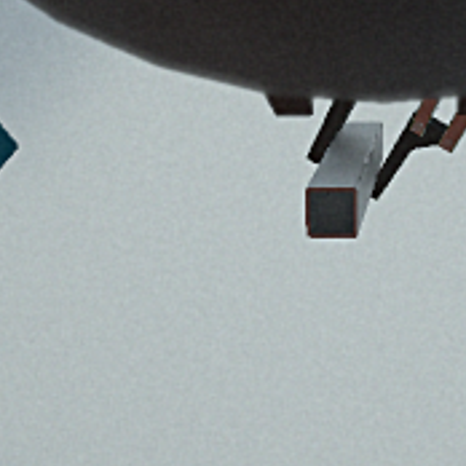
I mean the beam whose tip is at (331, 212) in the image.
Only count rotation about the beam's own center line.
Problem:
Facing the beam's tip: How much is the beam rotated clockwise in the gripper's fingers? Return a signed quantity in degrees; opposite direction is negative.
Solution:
-30
